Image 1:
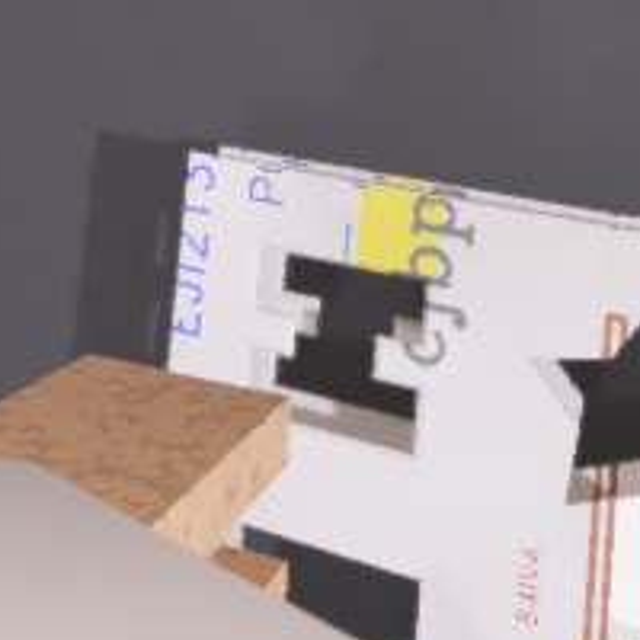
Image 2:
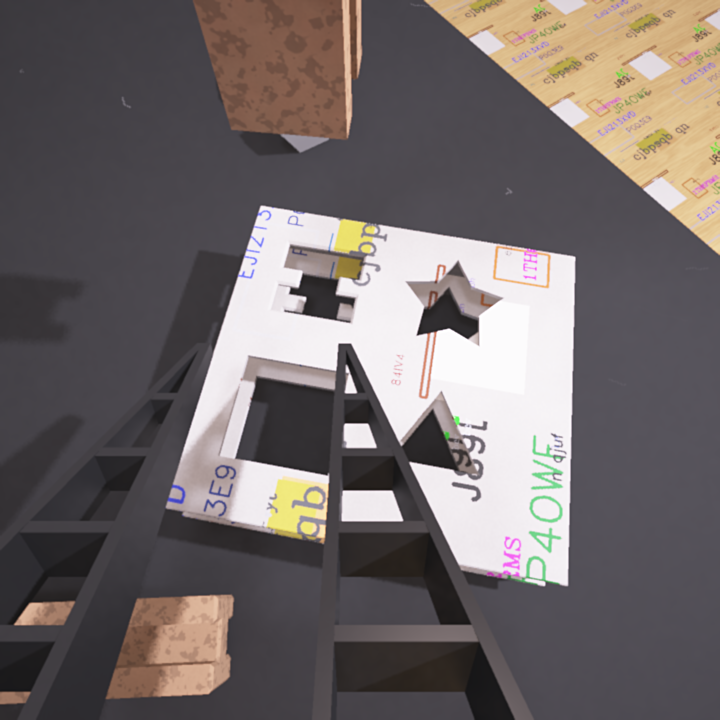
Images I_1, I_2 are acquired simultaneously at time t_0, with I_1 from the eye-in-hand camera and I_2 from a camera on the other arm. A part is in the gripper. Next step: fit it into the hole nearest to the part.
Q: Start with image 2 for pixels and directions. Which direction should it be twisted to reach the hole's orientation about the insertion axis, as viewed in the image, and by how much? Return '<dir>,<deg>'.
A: clockwise,4
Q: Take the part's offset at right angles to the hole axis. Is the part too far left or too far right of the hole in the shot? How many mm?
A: Left, 0.7 mm
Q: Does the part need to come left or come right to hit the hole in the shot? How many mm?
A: Right, 0.7 mm
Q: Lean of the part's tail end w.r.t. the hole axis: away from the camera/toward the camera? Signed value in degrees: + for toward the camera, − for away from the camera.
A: 1
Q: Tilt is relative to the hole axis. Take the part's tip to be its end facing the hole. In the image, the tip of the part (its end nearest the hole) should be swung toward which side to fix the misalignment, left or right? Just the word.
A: left
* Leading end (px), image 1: [184, 482]
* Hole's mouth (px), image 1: [332, 347]
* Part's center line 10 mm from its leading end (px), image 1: [157, 506]
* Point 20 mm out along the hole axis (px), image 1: [308, 369]
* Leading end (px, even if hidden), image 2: [299, 95]
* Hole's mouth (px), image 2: [318, 280]
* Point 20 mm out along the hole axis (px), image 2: [316, 252]
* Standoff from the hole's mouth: 9.00 cm
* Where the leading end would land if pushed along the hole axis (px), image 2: [317, 281]
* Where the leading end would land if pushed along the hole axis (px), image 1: [329, 350]
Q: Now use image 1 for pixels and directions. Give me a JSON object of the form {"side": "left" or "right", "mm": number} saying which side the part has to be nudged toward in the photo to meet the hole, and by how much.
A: {"side": "right", "mm": 0.6}
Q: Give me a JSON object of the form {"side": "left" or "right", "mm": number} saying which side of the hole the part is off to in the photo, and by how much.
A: {"side": "left", "mm": 0.6}
